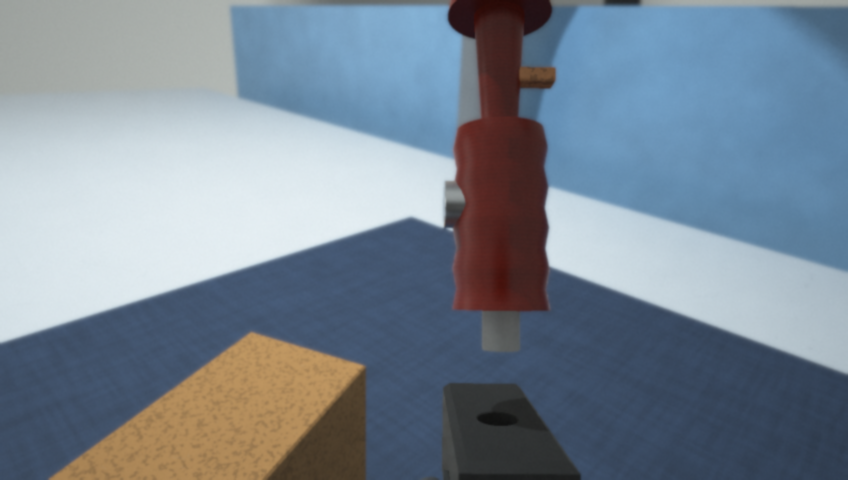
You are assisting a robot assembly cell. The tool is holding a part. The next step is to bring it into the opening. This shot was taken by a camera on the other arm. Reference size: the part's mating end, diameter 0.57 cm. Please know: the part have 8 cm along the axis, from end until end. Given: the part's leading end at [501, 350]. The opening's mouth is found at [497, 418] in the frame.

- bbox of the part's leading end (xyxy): [481, 348, 520, 352]
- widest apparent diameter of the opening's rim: 40 px
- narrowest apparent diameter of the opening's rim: 14 px
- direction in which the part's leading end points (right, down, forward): [-0.01, 0.99, -0.11]
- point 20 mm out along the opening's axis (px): [499, 282]
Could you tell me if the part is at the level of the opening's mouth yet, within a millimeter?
no
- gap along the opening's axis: 9.9 mm
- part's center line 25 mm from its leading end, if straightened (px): [503, 182]
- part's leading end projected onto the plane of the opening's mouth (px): [500, 416]
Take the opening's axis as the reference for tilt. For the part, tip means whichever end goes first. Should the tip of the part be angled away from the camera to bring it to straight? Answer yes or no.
yes
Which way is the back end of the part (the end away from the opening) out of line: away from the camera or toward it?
Away from the camera
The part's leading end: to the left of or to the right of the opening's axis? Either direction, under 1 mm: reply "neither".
neither
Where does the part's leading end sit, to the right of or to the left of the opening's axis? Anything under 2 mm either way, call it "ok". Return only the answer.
ok
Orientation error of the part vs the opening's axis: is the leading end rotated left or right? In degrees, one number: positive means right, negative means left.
1
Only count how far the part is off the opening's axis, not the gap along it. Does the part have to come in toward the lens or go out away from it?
in
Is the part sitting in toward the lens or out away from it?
out
